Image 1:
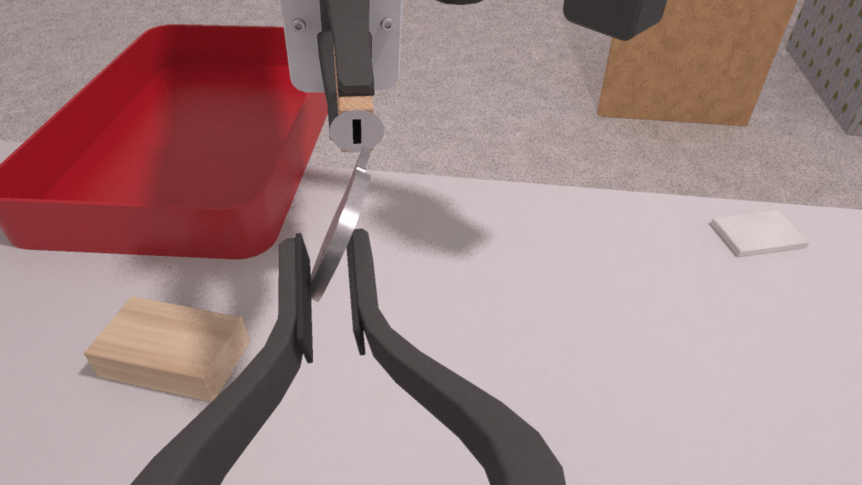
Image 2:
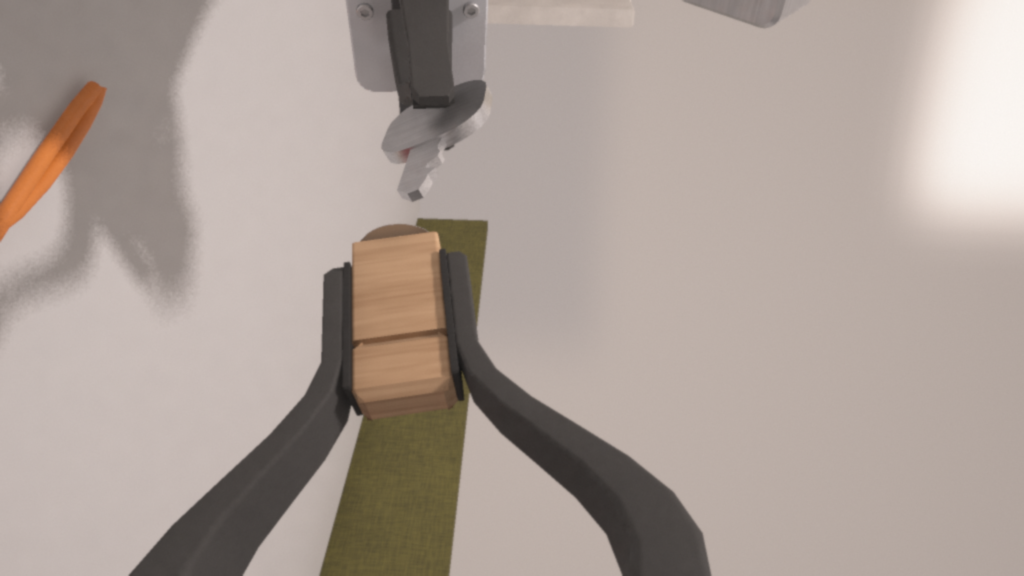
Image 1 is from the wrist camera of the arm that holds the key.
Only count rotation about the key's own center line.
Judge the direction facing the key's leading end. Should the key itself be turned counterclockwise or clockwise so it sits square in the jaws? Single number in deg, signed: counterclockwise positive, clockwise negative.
-29
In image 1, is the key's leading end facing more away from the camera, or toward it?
Away
